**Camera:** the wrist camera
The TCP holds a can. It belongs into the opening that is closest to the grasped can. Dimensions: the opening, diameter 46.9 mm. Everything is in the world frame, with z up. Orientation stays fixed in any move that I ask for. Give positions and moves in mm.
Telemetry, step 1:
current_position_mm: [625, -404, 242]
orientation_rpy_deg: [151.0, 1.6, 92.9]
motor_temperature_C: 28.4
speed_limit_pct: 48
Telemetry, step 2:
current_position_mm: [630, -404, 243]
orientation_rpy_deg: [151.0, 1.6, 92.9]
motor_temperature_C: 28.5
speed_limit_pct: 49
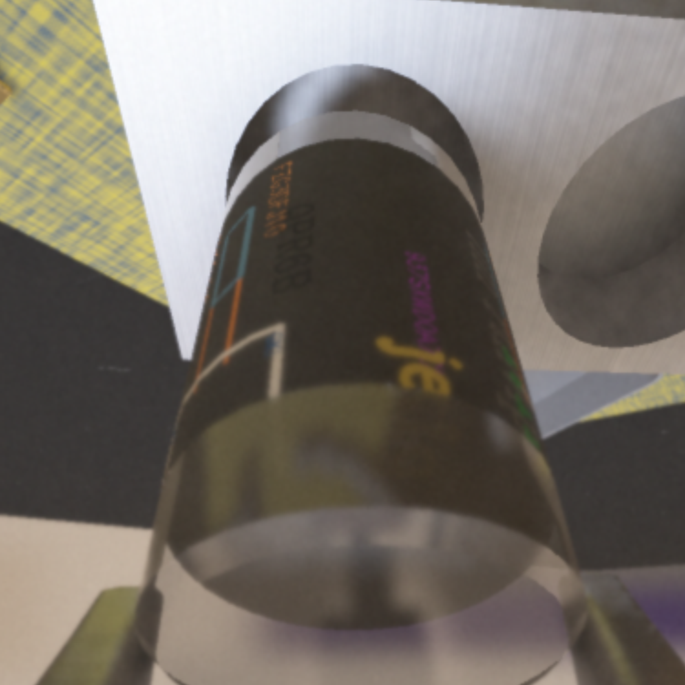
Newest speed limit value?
49%
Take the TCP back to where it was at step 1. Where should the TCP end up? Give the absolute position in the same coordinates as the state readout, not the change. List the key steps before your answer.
Now at [630, -404, 243]
Move by [-5, 0, -1]
x: 630 - 5 = 625
y: -404 + 0 = -404
z: 243 - 1 = 242
Answer: [625, -404, 242]
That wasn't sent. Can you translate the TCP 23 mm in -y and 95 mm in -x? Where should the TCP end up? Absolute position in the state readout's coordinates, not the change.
[535, -427, 243]
